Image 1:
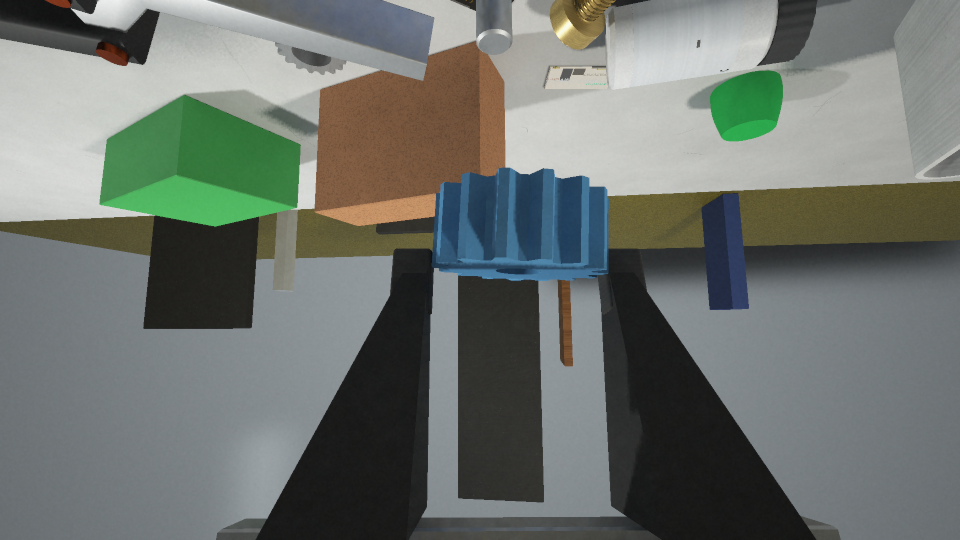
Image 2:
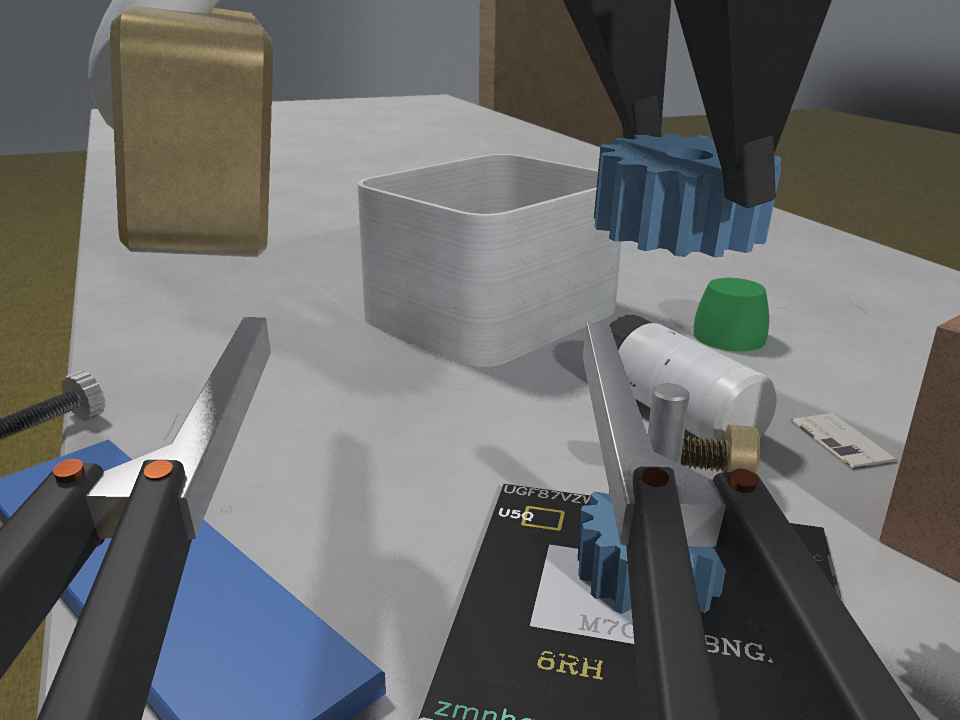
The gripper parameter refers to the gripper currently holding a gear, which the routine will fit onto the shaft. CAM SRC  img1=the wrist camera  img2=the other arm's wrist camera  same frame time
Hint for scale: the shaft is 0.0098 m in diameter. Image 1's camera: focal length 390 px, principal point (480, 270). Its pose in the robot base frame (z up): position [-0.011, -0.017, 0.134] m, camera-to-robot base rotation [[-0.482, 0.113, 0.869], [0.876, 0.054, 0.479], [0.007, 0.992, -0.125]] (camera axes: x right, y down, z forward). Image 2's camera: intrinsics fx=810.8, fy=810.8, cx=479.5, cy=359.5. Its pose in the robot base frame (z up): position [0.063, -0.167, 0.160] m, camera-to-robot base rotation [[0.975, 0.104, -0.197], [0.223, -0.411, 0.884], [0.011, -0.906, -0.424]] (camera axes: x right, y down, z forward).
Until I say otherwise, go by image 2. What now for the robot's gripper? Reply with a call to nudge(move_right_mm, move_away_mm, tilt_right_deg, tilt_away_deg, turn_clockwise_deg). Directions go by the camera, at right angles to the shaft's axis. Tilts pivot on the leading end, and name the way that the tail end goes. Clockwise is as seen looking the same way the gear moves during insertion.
nudge(3.2, -5.4, -1, 3, 0)
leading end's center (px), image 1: (520, 200)
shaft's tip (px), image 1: (494, 44)
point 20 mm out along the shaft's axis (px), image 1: (495, 114)
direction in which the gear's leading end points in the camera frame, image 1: [0.05, -0.99, 0.13]
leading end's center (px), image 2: (678, 226)
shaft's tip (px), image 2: (671, 390)
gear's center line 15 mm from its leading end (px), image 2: (687, 168)
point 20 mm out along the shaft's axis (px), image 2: (679, 321)
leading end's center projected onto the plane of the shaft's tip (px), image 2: (660, 380)
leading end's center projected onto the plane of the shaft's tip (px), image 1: (517, 44)
